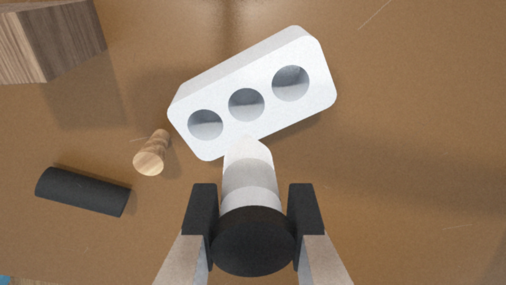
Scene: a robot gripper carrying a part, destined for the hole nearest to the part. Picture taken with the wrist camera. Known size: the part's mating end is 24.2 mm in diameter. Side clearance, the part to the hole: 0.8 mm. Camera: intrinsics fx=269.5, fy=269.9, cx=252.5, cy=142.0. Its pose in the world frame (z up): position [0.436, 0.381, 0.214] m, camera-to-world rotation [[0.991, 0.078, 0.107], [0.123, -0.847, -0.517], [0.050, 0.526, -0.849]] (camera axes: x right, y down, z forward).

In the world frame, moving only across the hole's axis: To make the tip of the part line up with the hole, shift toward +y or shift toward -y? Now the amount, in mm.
2 mm +y
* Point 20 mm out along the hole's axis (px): (247, 118)
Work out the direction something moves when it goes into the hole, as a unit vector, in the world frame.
[0.00, 0.00, -1.00]
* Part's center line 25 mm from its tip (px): (248, 164)
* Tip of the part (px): (246, 138)
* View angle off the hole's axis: 24 degrees
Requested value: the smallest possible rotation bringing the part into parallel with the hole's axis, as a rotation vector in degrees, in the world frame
[0, 0, 0]
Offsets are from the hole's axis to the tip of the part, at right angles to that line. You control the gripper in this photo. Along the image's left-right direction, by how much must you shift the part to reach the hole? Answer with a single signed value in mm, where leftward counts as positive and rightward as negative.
-1 mm
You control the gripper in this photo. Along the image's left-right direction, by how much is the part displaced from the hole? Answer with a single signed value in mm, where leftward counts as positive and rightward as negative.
+1 mm
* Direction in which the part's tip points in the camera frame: [-0.05, -0.53, 0.85]
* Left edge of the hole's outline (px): (227, 106)
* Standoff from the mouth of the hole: 41 mm
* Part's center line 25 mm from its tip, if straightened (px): (248, 164)
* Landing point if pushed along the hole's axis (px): (245, 108)
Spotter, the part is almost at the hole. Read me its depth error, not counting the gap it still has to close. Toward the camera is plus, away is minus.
-2 mm
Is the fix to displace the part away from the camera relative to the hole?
No
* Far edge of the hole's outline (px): (247, 122)
